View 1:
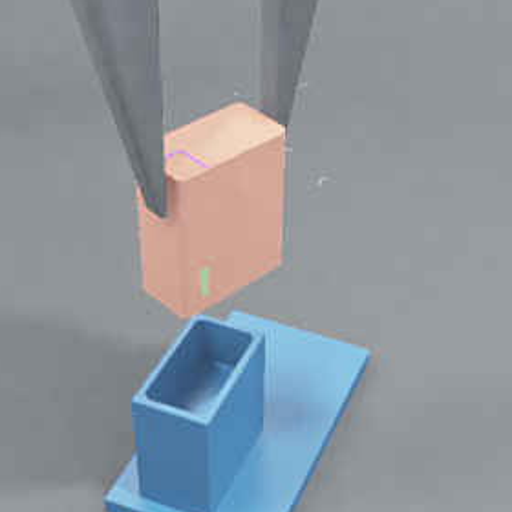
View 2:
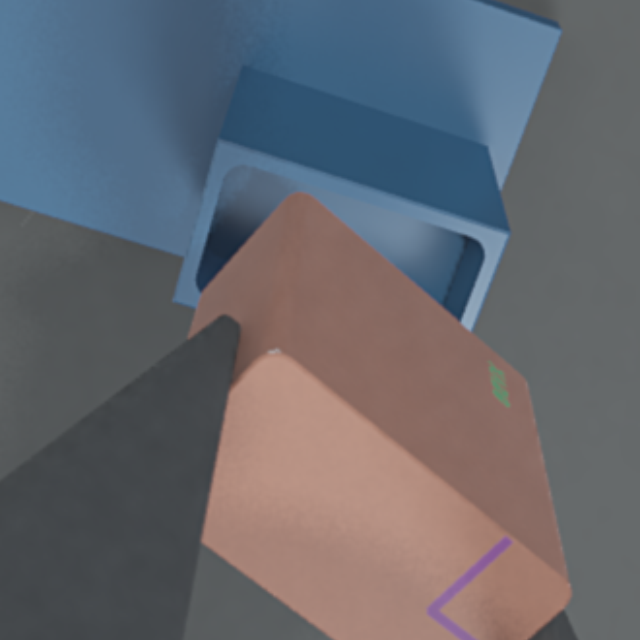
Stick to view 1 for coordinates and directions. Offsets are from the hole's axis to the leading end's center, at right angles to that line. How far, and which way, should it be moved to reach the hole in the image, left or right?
4.6 mm left
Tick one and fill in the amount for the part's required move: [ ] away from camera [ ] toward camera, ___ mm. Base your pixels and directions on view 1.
Away from camera, 4.7 mm
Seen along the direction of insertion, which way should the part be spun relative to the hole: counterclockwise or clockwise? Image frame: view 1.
It should be spun counterclockwise.
